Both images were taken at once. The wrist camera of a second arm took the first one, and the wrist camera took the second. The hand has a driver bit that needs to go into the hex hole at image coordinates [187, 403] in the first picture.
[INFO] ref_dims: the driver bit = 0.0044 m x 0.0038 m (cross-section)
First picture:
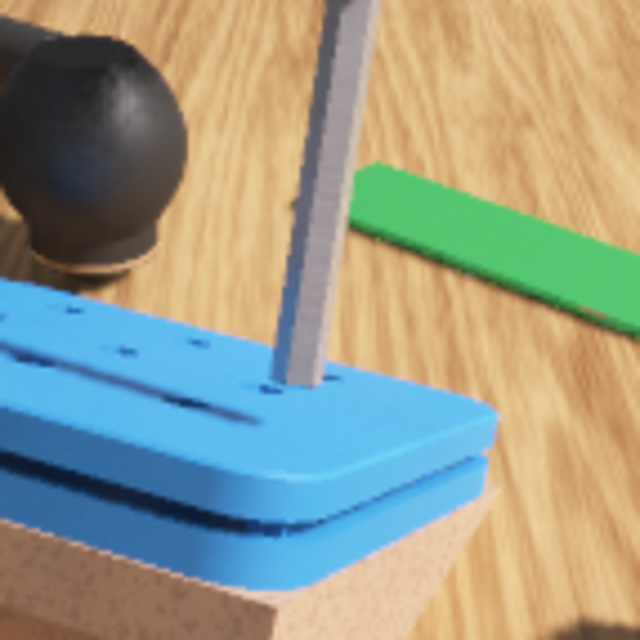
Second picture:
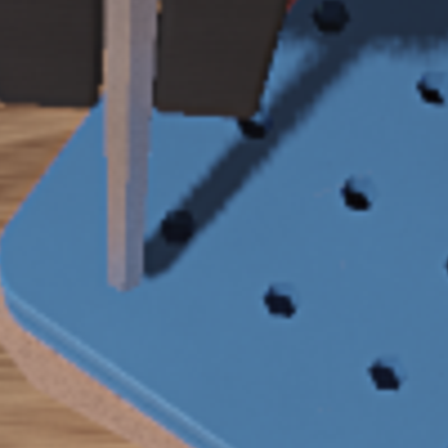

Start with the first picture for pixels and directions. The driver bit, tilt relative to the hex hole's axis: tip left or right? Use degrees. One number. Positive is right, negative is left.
2.6

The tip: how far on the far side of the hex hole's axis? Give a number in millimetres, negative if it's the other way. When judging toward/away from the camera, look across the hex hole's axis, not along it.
-4.7

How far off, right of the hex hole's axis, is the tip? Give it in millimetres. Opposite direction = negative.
8.6

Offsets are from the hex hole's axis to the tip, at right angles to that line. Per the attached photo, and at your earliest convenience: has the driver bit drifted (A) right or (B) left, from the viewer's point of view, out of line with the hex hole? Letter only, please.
A
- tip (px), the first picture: (295, 383)
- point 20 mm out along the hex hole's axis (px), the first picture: (230, 173)
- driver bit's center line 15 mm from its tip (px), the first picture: (322, 205)
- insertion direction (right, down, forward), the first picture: [-0.20, 0.97, 0.11]
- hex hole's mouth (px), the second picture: (177, 227)
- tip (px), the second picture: (125, 275)
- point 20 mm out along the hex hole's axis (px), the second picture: (190, 136)
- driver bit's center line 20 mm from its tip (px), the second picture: (127, 180)
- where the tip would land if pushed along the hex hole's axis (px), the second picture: (124, 289)
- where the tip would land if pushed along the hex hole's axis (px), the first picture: (285, 432)
